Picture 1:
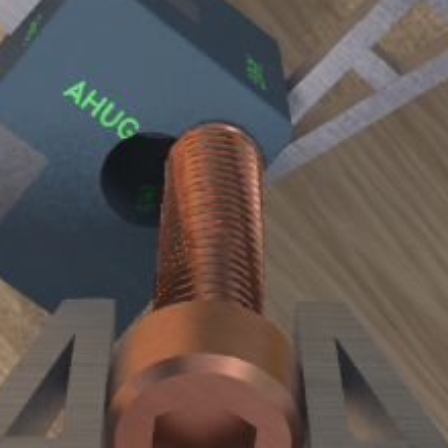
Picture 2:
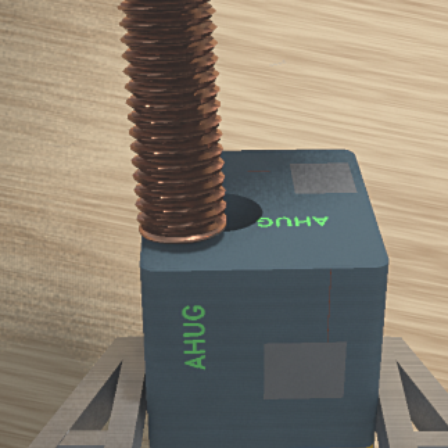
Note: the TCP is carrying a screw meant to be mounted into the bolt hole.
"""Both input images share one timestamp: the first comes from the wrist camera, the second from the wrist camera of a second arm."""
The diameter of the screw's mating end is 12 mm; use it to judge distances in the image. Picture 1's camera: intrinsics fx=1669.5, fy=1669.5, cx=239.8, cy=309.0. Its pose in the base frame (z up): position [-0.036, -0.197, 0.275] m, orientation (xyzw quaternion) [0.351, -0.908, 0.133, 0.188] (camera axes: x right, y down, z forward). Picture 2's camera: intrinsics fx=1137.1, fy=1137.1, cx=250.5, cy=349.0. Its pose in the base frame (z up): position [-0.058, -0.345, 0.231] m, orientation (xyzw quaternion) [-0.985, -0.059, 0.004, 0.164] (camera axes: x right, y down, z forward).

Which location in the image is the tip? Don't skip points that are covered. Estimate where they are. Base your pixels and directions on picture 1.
x=215, y=165
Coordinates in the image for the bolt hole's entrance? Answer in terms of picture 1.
x=151, y=180
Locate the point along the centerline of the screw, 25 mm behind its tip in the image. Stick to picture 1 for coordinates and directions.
x=210, y=265
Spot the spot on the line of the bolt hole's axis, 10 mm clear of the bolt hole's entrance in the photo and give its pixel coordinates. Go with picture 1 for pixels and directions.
x=149, y=210
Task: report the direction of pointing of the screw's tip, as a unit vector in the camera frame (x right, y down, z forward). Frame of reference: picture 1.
[0.01, -0.51, 0.86]
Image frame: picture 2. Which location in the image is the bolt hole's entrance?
x=217, y=212
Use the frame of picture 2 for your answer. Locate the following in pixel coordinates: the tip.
x=182, y=229
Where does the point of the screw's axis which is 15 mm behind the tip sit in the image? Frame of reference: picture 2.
x=174, y=117
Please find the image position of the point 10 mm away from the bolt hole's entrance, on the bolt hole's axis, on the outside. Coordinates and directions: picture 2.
x=216, y=143
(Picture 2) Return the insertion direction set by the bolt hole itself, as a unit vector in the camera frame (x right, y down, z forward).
[-0.01, 0.85, 0.53]
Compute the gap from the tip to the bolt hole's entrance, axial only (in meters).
0.0007
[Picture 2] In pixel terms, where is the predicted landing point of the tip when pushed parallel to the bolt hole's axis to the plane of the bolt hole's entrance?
x=182, y=233
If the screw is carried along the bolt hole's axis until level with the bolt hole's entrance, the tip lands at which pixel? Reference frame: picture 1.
x=215, y=163
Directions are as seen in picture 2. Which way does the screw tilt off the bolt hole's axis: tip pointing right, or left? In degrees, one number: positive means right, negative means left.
2
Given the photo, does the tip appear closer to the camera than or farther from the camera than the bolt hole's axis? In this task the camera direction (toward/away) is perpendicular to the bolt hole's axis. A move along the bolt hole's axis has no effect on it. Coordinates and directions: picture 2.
Closer
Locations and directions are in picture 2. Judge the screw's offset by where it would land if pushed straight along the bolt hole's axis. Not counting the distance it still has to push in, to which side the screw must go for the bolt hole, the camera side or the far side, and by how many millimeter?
To the far side, 6.6 mm.
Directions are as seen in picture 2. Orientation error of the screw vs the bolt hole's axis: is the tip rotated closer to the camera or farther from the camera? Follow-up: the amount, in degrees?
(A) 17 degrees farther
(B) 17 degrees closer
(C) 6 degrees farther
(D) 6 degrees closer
D
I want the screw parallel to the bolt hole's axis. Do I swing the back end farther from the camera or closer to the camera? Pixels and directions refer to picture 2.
Closer
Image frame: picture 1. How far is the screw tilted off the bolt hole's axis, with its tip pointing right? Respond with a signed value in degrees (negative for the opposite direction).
1
